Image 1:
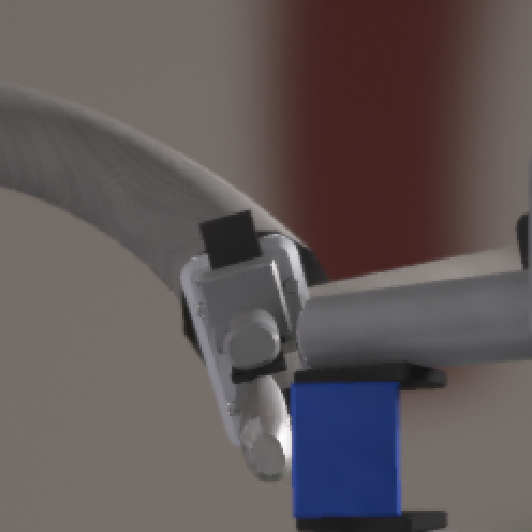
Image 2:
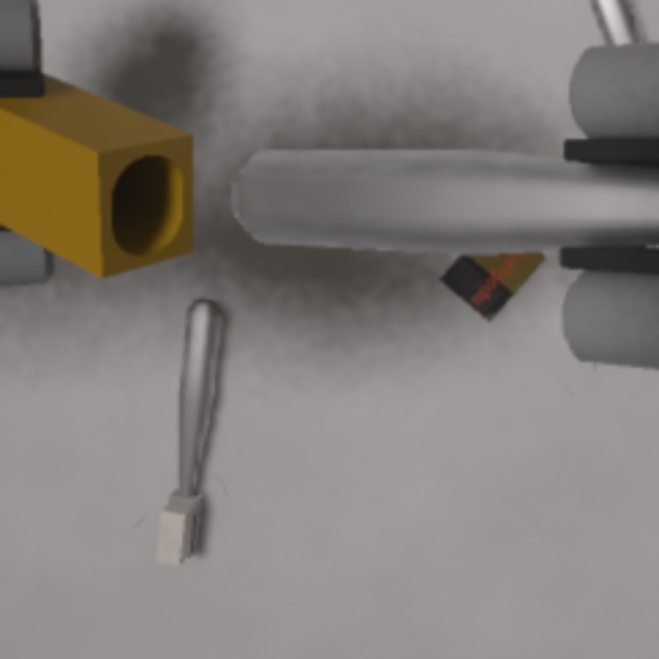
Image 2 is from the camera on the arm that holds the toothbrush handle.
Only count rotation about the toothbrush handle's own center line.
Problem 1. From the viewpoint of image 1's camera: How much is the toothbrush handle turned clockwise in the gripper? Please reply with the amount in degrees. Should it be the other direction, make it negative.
0
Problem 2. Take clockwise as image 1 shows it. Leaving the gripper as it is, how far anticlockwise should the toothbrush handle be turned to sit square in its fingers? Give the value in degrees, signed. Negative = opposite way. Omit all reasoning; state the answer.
0
